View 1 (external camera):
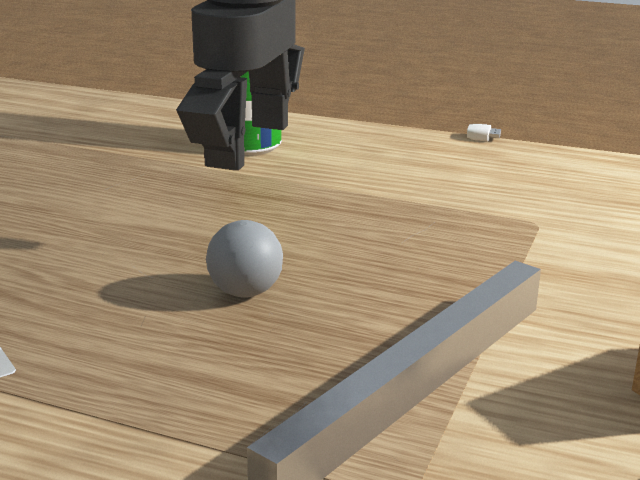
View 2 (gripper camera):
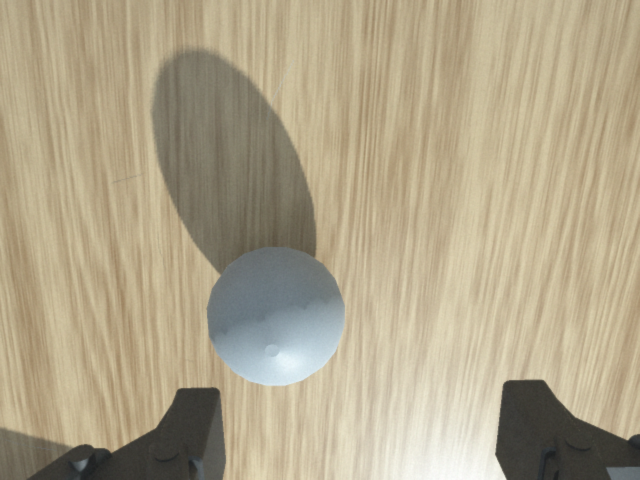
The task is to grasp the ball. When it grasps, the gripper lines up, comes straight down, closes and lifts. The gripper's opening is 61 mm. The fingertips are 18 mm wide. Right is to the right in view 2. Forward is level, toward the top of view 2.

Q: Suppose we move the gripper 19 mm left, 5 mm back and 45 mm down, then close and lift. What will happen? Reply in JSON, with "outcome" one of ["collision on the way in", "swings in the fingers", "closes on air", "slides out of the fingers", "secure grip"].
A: {"outcome": "slides out of the fingers"}

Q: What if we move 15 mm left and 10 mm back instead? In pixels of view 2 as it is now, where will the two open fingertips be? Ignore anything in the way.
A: [159, 464] and [427, 458]

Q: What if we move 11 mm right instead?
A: [271, 425] and [545, 418]

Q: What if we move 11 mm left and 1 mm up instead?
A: [173, 428] and [450, 421]

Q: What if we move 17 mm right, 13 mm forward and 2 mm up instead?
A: [299, 380] and [585, 373]

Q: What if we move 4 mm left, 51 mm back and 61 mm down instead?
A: [244, 432] and [415, 428]

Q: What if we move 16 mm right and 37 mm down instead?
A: [299, 340] and [512, 335]
